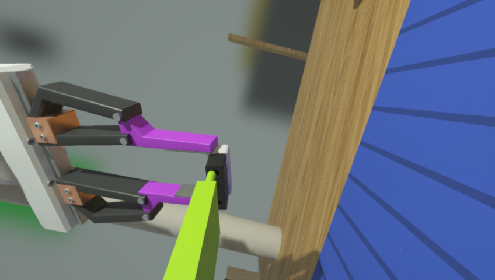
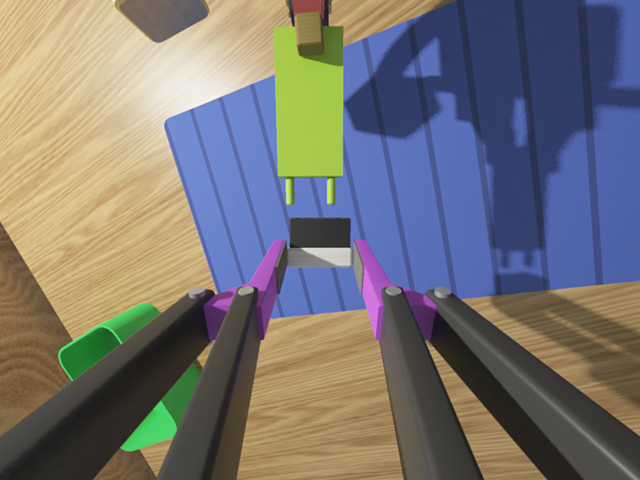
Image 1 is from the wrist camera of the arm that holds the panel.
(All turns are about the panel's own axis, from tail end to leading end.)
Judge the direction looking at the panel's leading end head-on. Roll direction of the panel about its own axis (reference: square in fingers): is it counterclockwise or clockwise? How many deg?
clockwise, 1°
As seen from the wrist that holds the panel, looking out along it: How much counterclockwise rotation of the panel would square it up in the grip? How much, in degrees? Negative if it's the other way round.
-1
